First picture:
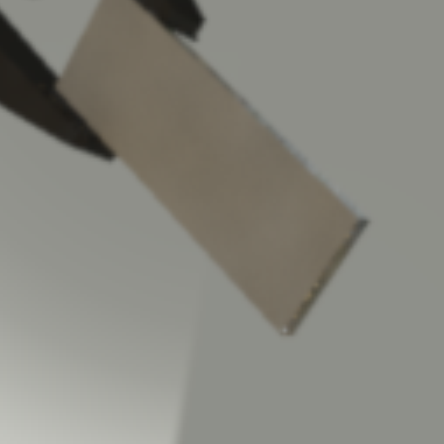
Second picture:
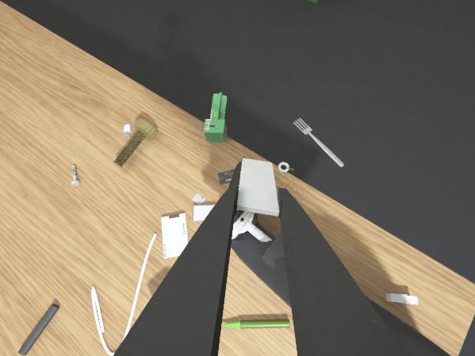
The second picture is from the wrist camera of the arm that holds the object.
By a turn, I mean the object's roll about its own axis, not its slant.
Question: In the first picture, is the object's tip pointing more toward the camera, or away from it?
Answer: toward
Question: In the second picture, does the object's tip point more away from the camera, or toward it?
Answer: away
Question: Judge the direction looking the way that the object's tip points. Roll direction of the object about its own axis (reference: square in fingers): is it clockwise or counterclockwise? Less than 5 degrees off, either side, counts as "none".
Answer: clockwise
